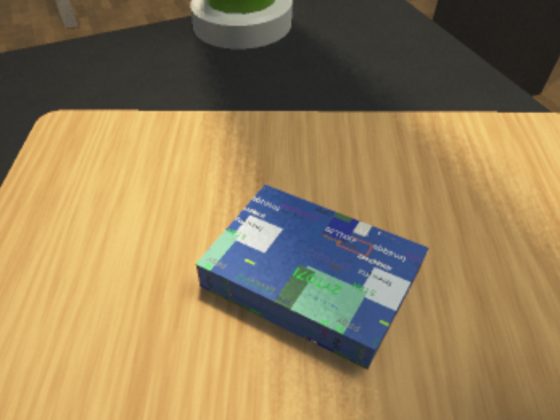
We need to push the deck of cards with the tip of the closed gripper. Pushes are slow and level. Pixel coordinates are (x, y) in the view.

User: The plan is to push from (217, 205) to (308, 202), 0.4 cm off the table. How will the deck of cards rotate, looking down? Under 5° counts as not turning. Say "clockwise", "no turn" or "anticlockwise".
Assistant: clockwise
